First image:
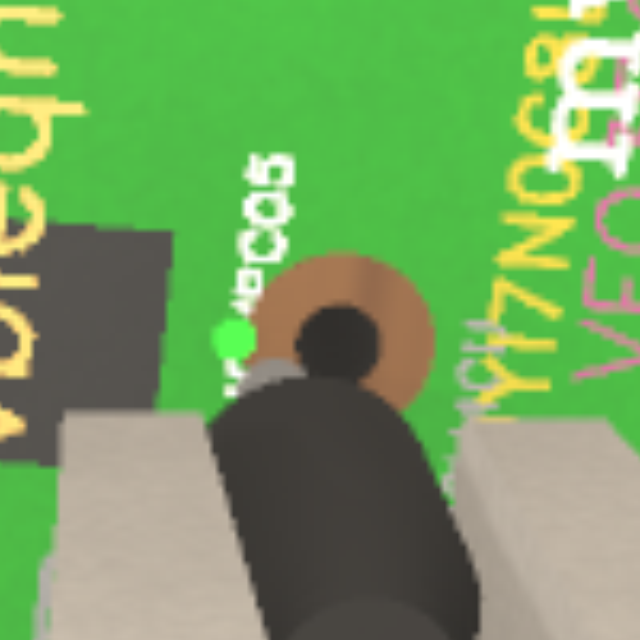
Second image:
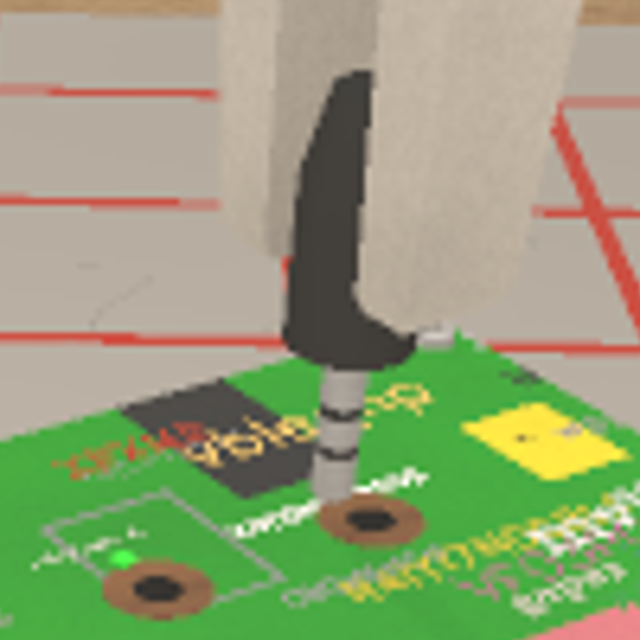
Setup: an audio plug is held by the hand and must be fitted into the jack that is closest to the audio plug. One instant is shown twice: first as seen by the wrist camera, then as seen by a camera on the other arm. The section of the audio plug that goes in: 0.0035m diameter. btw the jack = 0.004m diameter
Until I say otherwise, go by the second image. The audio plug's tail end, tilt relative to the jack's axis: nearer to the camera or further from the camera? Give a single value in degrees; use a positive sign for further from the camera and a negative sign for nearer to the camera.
-1.9

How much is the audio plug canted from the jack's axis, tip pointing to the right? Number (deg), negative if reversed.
-1.2

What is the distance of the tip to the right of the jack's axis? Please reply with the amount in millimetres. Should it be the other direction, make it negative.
-3

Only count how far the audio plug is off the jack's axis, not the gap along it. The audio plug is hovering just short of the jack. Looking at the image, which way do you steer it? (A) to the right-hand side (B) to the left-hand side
A

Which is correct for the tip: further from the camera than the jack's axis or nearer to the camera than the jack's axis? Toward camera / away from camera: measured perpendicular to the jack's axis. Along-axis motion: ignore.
further

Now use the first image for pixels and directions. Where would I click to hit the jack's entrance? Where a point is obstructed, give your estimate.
(338, 345)

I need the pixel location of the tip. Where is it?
(273, 391)

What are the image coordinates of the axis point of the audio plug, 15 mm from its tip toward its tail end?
(308, 503)

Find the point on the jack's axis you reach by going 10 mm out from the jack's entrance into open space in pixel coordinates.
(357, 411)

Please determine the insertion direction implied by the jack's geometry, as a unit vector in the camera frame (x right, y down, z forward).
[0.04, -0.33, 0.94]

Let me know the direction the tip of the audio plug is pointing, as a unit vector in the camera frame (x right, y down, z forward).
[0.00, -0.34, 0.94]

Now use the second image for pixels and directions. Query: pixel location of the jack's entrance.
(371, 520)

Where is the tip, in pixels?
(330, 495)

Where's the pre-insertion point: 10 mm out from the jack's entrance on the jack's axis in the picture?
(382, 408)

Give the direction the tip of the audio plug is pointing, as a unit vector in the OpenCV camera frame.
[-0.03, 0.79, 0.61]

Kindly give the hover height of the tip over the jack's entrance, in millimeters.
1

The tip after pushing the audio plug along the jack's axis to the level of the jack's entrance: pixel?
(329, 511)

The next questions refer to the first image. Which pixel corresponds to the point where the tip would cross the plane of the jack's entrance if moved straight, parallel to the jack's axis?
(271, 382)

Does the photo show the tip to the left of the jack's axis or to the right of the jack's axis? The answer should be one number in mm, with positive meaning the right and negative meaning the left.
-3
